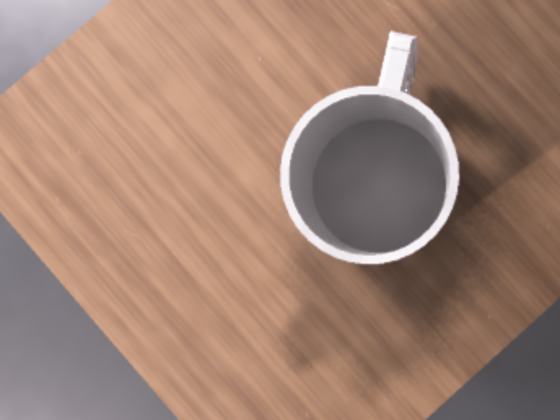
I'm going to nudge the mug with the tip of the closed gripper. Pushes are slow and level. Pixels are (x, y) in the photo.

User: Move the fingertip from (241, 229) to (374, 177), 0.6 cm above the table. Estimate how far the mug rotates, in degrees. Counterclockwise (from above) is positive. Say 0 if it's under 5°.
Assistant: 0
